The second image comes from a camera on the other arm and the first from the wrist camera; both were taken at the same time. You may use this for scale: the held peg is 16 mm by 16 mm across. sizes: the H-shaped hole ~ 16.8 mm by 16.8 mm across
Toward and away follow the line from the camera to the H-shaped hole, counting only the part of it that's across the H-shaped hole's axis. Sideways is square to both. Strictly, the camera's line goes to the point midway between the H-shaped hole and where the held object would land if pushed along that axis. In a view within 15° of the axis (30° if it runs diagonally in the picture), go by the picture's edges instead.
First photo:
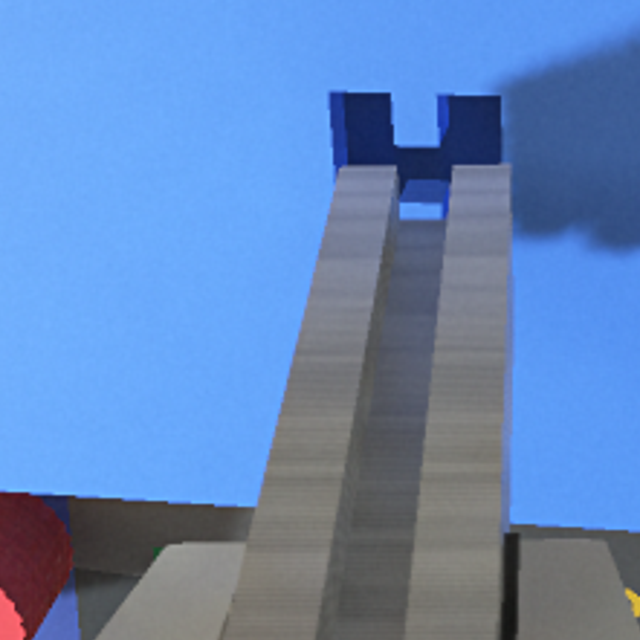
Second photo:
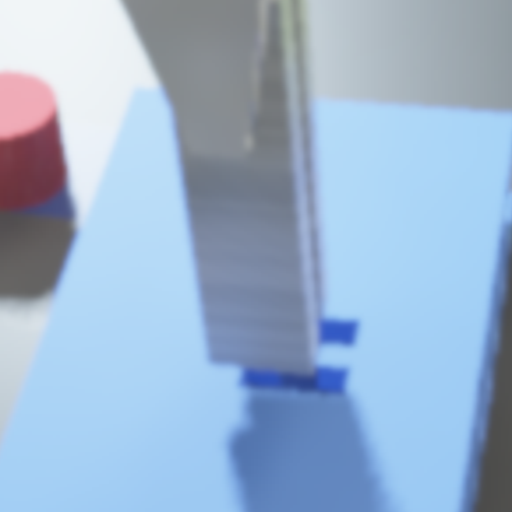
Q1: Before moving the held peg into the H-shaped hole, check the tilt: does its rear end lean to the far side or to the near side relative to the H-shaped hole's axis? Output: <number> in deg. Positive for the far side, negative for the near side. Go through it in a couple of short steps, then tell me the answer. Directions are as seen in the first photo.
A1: Tip at (428, 244)
50 mm back along its center line: (393, 535)
If it were straight, that would be at (304, 545)
The difference has a component of 40.5 px to the near side
At about 11.15 px/mm, that's 40.5 / 11.15 = 3.6 mm
Its rear end leans asin(3.6 / 50) = 4° that way, so its tip points to the far side
Answer: -4
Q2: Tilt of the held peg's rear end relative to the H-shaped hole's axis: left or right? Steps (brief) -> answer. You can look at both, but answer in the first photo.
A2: Tip at (428, 244)
50 mm back along its center line: (393, 535)
If it were straight, that would be at (304, 545)
The difference has a component of 77.1 px right
At about 13.96 px/mm, that's 77.1 / 13.96 = 5.5 mm
Its rear end leans asin(5.5 / 50) = 6° that way, so its tip points left
Answer: right
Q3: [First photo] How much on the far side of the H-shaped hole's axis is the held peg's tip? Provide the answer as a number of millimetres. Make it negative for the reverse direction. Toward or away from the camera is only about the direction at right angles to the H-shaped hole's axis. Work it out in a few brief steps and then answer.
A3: The first photo: tip at (428, 244), H-shaped hole at (418, 174)
The second photo: tip at (269, 328), H-shaped hole at (299, 353)
Let g be the gap along the axis, d the offset away from the first photo's camera, and s the offset to the right in the first photo
s ≈ 3.6 mm
In the first photo it looks 5.5 mm out along the axis: 0.44 g + 0.9 d - 0.02 s = 5.5
In the second photo it looks 4.2 mm out along the axis: 0.7 g + 0.43 d - 0.57 s = 4.2
Solving: g = 7.3 mm, d = 2.6 mm
Answer: 2.6
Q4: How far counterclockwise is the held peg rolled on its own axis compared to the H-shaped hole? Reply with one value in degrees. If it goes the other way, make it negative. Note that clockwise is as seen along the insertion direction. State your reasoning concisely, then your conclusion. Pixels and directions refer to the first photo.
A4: Across its tip, its midline runs from (345, 245) to (512, 242)
Matched to the H-shaped hole, that would run from (345, 245) to (512, 242)
So it's rolled about 0°
Answer: 0
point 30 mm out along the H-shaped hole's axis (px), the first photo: (352, 318)
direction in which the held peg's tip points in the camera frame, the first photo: [0.03, -0.48, 0.87]
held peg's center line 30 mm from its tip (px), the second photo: (255, 201)
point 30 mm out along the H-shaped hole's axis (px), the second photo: (288, 211)
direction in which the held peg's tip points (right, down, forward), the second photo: [-0.07, 0.62, 0.78]
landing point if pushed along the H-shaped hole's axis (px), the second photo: (272, 361)
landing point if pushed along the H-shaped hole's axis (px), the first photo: (441, 212)
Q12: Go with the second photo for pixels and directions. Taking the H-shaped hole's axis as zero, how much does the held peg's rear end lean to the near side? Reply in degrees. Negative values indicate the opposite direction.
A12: 8
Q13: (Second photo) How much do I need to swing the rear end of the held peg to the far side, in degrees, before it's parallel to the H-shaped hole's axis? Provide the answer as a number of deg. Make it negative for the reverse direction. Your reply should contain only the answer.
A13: 8
